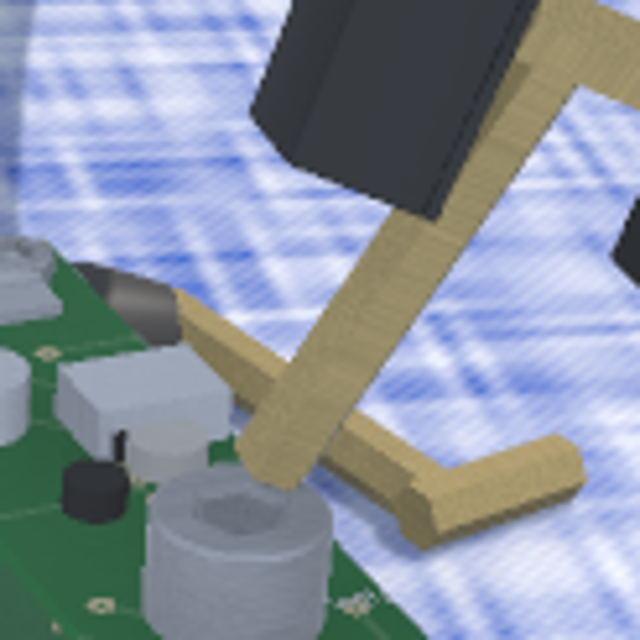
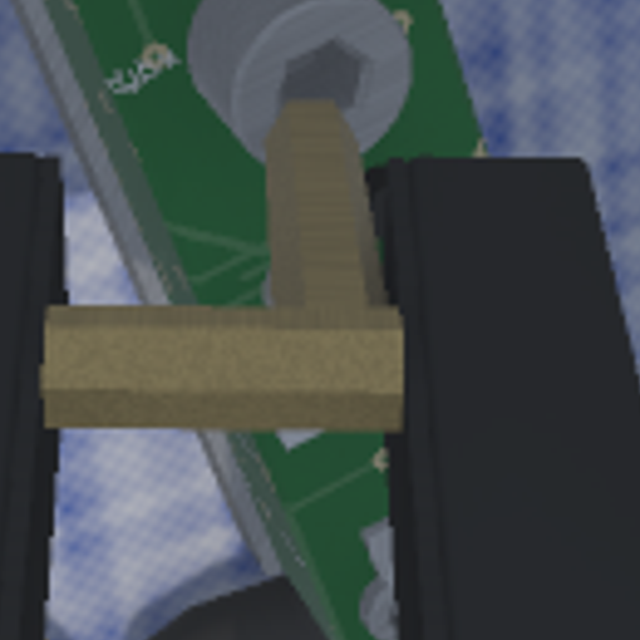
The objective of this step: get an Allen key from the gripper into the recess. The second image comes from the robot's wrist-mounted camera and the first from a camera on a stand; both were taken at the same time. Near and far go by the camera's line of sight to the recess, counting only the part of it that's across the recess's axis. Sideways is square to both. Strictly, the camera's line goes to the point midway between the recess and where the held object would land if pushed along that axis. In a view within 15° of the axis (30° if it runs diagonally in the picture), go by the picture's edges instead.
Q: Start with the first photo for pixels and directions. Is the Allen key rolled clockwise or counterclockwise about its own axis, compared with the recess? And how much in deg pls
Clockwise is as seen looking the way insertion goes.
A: clockwise, 22°
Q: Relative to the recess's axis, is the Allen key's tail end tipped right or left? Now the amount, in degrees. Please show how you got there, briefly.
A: Tip at [268, 463]
30 mm back along its center line: [484, 148]
If it were straight, that would be at [302, 58]
The difference has a component of 187.2 px right
At about 15.49 px/mm, that's 187.2 / 15.49 = 12.1 mm
Its tail end leans asin(12.1 / 30) = 24° that way, so its tip points left
Answer: right, 24°
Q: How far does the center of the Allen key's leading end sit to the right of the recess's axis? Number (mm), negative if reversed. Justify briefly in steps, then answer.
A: Tip at [268, 463], recess at [241, 508]
Gap along the axis ≈ 2.4 mm
Pushed straight in, it lands at [266, 493]
Its miss has a component of 23.3 px right
Scale that way ≈ 14.49 px/mm
Offset = 23.3 / 14.49 = 1.6 mm
Answer: +1.6
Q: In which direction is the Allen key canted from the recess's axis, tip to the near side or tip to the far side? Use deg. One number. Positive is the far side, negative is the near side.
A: +10
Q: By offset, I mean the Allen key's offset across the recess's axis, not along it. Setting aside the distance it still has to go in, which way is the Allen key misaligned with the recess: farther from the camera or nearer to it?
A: Farther
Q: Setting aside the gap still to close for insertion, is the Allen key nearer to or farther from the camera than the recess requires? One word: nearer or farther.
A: farther
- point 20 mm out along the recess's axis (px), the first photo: [262, 245]
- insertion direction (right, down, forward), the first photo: [-0.09, 0.85, 0.51]
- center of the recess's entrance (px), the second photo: [325, 88]
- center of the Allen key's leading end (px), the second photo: [310, 138]
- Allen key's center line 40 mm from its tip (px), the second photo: [337, 368]
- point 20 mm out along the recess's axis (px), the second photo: [466, 241]
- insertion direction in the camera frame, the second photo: [-0.35, -0.42, 0.84]
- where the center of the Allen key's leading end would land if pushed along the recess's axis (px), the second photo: [295, 121]
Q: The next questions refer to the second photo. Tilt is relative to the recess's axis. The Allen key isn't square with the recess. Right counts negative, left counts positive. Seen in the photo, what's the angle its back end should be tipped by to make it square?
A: -9°
